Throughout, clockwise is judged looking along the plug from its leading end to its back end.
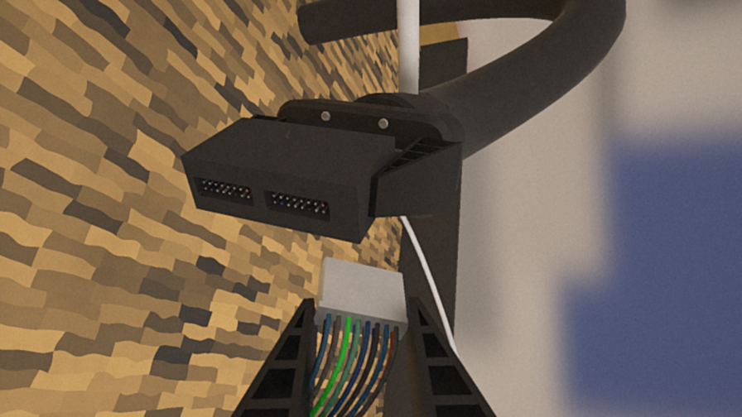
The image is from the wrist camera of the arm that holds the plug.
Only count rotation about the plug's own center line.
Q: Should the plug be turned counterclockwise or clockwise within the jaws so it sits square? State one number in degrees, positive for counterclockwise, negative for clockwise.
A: -19
